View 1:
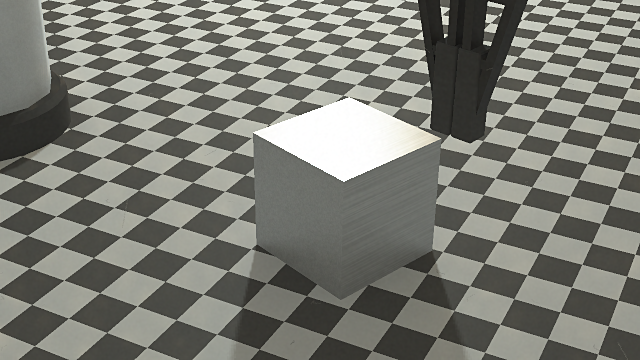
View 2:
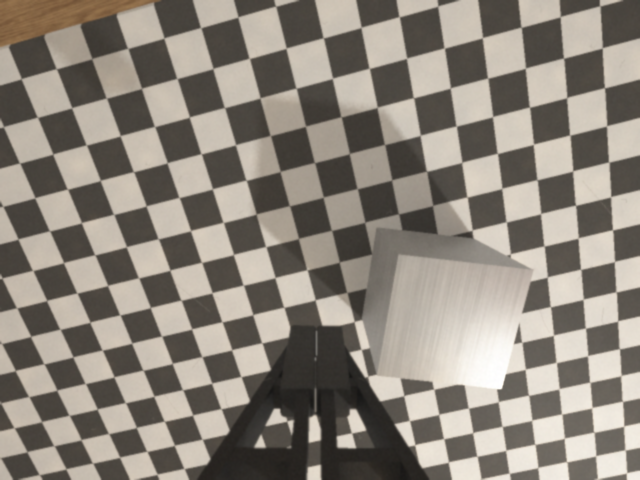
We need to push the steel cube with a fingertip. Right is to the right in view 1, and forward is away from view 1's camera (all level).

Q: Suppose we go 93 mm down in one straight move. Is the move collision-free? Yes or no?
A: No
